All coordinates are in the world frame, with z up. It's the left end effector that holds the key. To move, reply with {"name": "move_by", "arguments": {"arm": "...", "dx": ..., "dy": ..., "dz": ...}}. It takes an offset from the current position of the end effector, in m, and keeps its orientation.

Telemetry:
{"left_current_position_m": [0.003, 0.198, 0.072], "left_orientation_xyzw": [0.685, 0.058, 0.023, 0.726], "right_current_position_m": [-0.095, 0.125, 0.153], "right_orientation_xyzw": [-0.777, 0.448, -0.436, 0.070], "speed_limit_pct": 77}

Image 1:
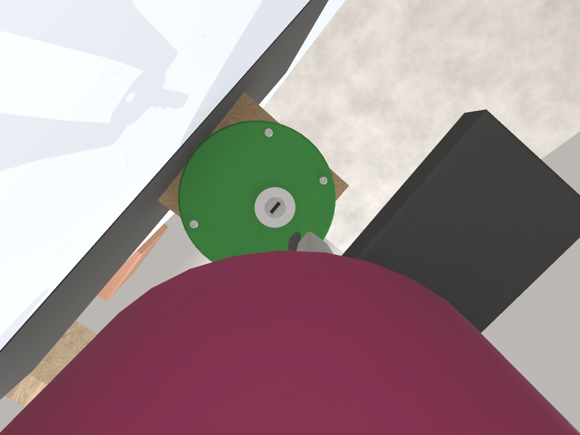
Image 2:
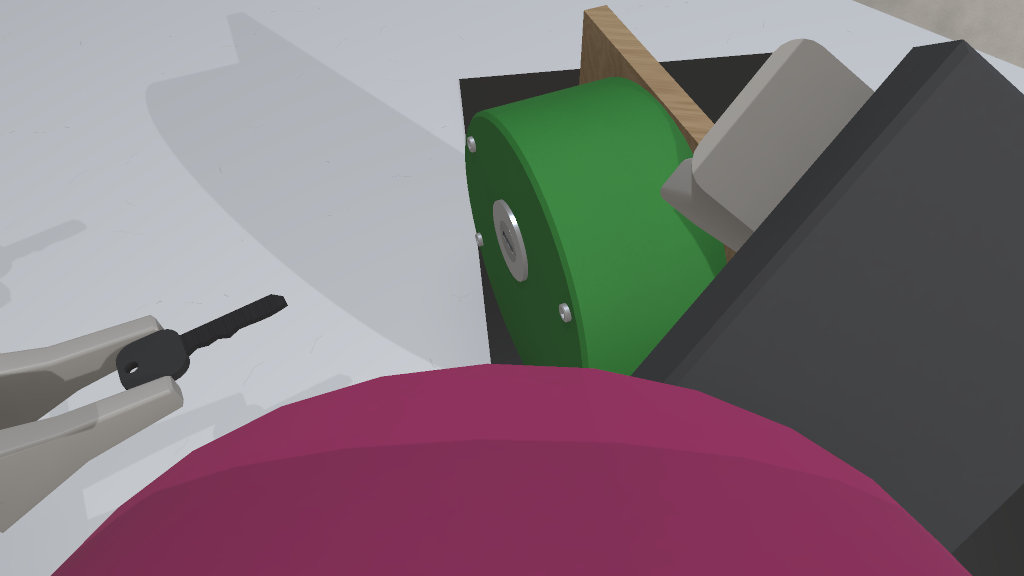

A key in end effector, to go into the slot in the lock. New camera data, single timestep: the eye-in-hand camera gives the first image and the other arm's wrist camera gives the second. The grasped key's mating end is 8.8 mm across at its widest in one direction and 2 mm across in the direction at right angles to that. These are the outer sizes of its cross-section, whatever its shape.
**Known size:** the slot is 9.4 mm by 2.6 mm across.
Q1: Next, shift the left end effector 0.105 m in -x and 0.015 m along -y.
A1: {"name": "move_by", "arguments": {"arm": "left", "dx": -0.105, "dy": -0.015, "dz": 0.000}}
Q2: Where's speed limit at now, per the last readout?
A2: 77%
